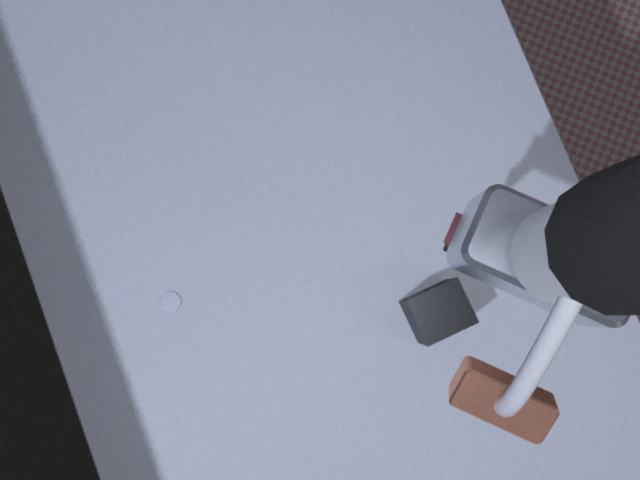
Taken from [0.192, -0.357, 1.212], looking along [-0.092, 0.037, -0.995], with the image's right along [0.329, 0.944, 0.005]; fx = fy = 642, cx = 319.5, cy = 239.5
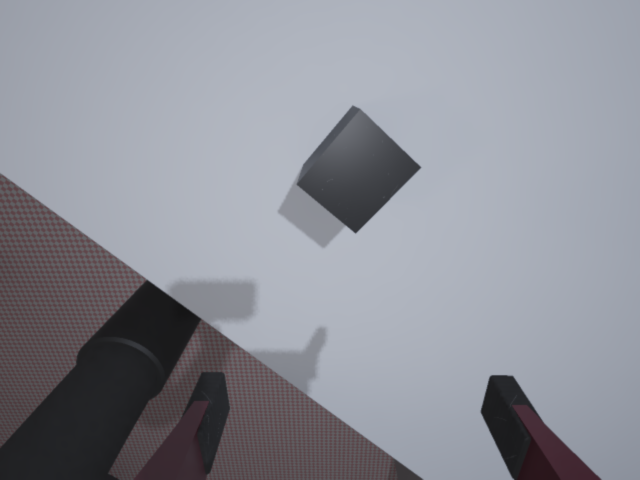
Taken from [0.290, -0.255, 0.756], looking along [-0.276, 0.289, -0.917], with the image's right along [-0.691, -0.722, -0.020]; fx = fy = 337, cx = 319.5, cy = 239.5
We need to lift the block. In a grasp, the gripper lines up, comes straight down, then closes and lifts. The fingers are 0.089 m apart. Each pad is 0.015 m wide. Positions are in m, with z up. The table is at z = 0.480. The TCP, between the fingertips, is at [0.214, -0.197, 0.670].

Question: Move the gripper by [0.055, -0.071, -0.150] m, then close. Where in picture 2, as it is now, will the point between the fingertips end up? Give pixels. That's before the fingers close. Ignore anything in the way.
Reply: [363, 104]

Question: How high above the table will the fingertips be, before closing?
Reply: 0.039 m

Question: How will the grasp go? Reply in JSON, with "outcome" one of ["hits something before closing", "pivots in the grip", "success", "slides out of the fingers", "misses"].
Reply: {"outcome": "slides out of the fingers"}
